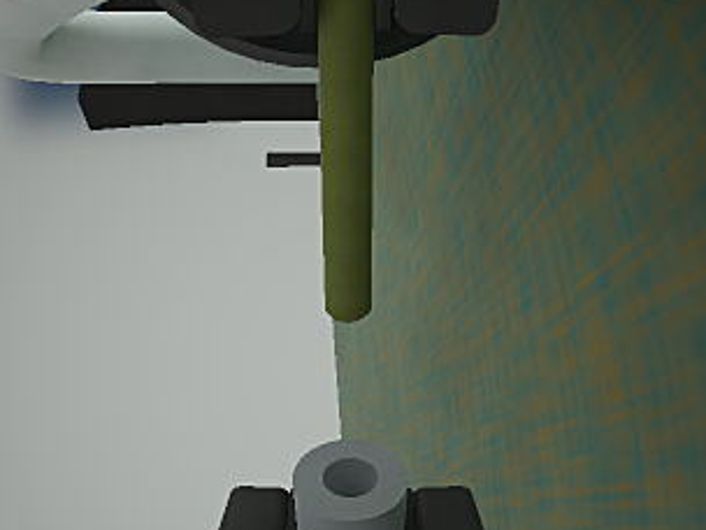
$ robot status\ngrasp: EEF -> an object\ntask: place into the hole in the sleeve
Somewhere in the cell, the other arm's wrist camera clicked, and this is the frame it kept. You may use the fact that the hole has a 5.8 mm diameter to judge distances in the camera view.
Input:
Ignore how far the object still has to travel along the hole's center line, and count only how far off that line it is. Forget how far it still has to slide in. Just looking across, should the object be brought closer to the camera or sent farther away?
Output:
closer
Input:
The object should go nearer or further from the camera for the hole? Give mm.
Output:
Nearer, 2.3 mm.
